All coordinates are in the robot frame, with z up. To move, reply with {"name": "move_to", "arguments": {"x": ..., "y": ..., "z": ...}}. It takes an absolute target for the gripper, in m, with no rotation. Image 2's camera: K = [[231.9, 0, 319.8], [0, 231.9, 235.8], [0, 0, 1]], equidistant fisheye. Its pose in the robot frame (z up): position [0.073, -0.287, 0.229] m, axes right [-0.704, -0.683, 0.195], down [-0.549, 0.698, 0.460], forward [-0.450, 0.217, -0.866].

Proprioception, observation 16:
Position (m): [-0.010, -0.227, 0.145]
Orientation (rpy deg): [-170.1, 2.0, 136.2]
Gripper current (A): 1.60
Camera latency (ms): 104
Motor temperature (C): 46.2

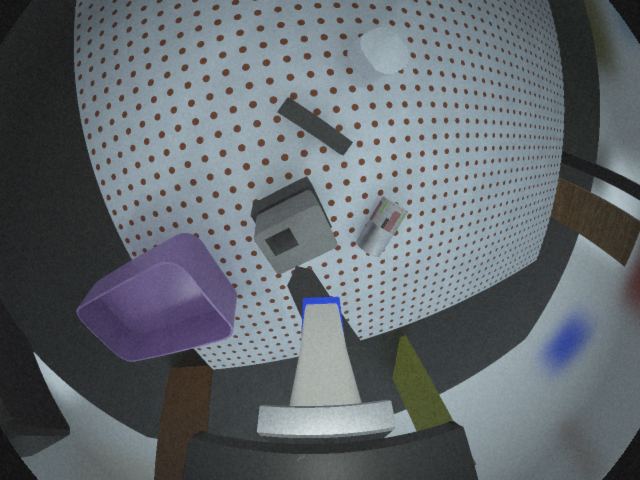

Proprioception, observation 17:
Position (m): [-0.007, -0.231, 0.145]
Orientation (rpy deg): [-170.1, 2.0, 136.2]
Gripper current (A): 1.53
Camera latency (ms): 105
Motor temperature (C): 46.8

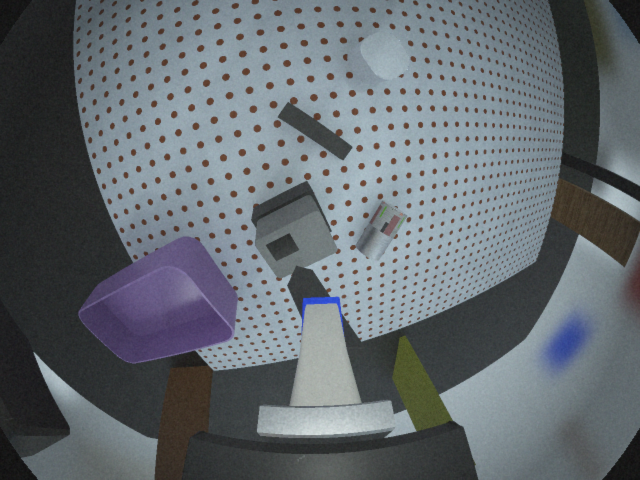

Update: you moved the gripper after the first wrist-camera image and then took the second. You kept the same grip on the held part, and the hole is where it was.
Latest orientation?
[-170.1, 2.0, 136.2]
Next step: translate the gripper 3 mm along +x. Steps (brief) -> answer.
Now at [-0.007, -0.231, 0.145]
Move by [0.003, 0.000, 0.000]
x: -0.007 + 0.003 = -0.004
y: -0.231 + 0.000 = -0.231
z: 0.145 + 0.000 = 0.145
=> {"name": "move_to", "arguments": {"x": -0.004, "y": -0.231, "z": 0.145}}
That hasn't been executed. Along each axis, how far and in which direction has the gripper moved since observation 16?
[0.003, -0.004, 0.000]
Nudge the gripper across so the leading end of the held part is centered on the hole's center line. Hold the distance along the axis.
{"name": "move_to", "arguments": {"x": 0.006, "y": -0.231, "z": 0.145}}
